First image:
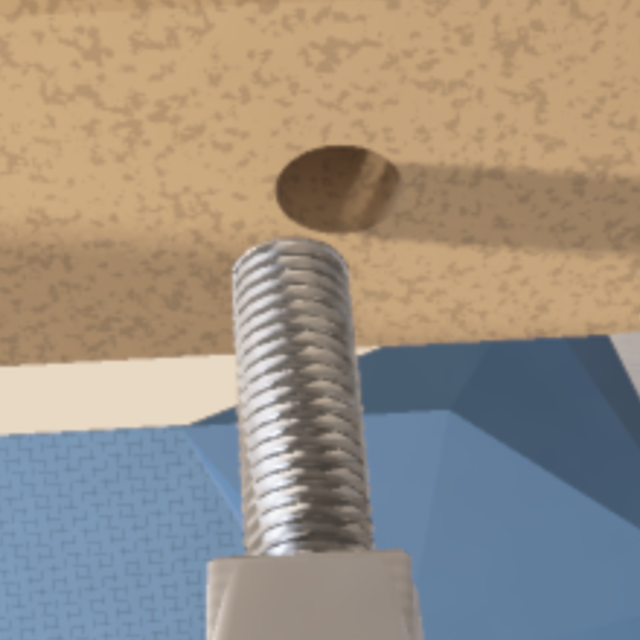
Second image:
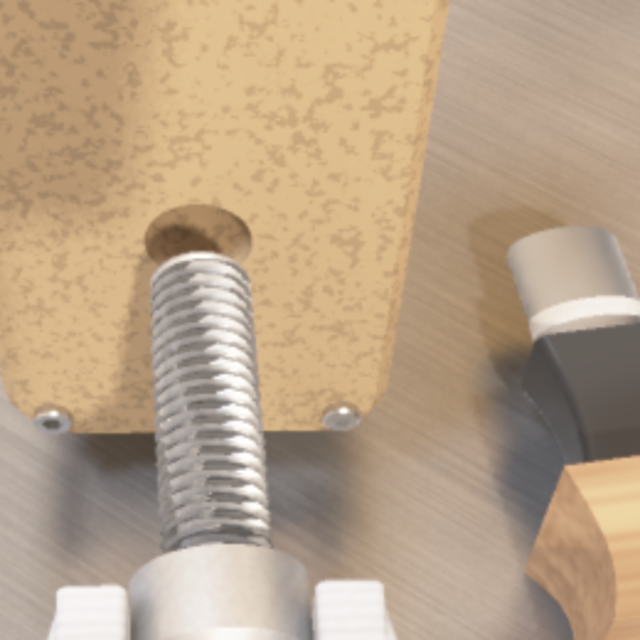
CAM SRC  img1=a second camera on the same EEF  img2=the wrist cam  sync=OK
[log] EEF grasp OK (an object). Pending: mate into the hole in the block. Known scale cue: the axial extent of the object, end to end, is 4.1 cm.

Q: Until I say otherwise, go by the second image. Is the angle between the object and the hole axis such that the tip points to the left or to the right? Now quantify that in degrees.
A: 3° left
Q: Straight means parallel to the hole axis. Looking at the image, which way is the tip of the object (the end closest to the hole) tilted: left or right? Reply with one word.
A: left
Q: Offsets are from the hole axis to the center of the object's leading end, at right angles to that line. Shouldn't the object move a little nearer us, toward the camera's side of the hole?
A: No
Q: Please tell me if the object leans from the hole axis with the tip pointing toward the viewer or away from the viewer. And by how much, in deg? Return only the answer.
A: 2° toward
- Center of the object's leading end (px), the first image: [290, 273]
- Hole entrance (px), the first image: [339, 191]
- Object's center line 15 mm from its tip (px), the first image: [300, 416]
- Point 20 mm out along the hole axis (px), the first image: [349, 378]
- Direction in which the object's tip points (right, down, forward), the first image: [-0.09, -0.85, 0.52]
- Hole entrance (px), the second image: [198, 242]
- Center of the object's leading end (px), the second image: [200, 282]
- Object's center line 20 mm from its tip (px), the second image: [211, 458]
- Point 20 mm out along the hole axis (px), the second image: [199, 402]
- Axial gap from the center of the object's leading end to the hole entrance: 9.0 mm
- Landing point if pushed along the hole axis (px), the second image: [199, 211]
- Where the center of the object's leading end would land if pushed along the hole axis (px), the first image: [287, 191]
